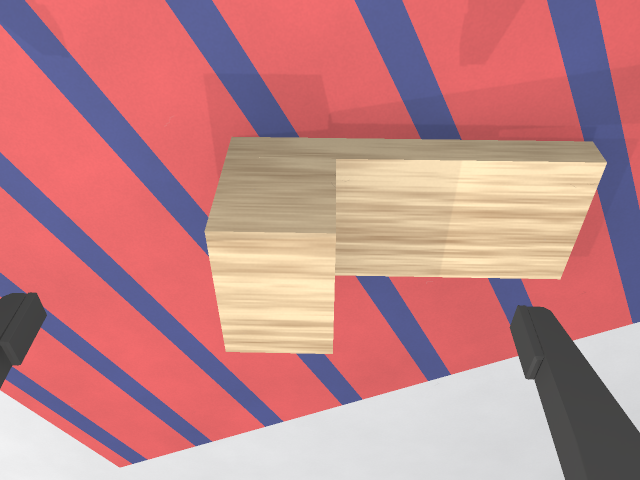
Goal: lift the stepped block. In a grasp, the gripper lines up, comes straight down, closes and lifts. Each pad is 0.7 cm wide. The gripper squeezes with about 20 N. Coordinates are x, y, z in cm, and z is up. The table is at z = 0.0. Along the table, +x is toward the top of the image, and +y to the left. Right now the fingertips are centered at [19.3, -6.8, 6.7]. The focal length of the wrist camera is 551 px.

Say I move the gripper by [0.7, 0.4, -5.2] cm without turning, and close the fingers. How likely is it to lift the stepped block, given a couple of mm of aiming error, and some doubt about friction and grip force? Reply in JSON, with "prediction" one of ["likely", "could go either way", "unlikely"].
{"prediction": "could go either way"}
